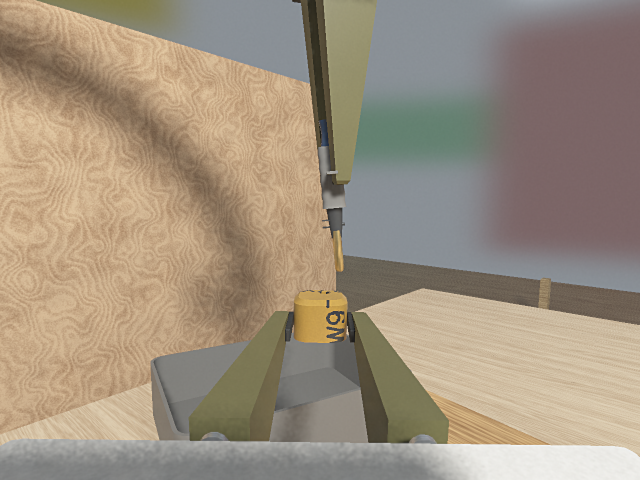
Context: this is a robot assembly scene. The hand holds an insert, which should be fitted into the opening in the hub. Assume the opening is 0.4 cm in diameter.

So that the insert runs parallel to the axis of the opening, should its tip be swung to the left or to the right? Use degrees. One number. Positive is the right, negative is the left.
-6
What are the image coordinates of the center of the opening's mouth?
[324, 292]
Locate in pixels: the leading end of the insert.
[339, 270]
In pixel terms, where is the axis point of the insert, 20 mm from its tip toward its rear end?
[335, 221]
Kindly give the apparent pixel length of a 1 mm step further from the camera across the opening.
0.6
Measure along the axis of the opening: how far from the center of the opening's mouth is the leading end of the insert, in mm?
9.0 mm
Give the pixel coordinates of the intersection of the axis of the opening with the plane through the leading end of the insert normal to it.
[324, 270]
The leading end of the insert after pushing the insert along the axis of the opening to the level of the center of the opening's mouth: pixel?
[339, 292]
